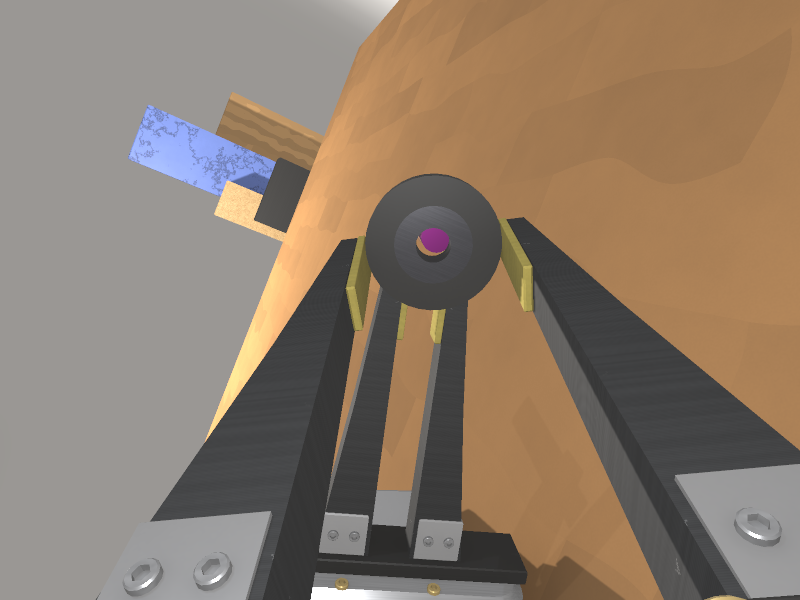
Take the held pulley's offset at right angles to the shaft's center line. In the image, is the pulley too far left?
Yes
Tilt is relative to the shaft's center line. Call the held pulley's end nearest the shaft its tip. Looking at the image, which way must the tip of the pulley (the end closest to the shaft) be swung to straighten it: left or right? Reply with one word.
left
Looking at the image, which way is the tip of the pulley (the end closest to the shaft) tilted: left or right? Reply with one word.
right
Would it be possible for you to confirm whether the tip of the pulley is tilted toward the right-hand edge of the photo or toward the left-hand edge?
It is tilted toward the right-hand edge.
